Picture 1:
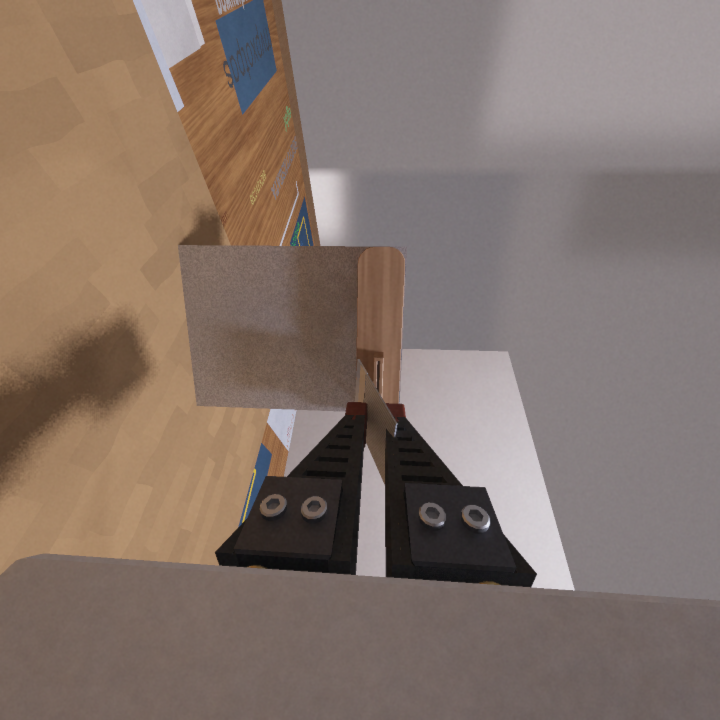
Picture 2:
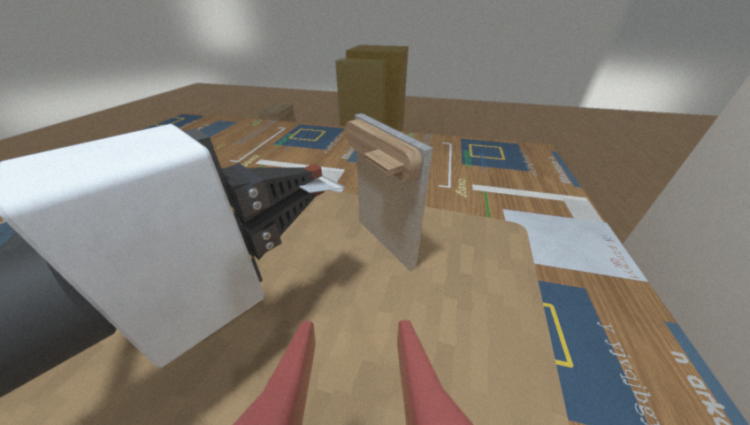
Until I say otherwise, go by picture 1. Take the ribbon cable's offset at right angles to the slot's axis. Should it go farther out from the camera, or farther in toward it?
Farther out from the camera, 10.0 mm.
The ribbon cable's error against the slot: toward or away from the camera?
Toward
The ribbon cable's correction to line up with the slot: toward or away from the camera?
Away
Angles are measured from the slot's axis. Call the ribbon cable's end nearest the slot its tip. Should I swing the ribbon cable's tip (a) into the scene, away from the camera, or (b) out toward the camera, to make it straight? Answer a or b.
a
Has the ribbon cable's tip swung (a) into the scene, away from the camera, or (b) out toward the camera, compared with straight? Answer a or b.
b
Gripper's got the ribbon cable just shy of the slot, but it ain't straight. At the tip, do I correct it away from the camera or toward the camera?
Away
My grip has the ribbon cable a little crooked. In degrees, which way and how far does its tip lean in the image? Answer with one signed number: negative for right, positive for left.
23°
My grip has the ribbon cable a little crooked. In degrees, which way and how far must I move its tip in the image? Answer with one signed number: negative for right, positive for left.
-23°
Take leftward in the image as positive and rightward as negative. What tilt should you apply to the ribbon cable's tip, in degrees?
-23°
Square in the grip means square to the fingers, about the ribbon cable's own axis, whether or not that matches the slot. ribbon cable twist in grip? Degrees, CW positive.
+4°
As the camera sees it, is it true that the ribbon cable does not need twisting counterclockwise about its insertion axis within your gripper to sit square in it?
No
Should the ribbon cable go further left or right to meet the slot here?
right
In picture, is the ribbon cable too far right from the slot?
No
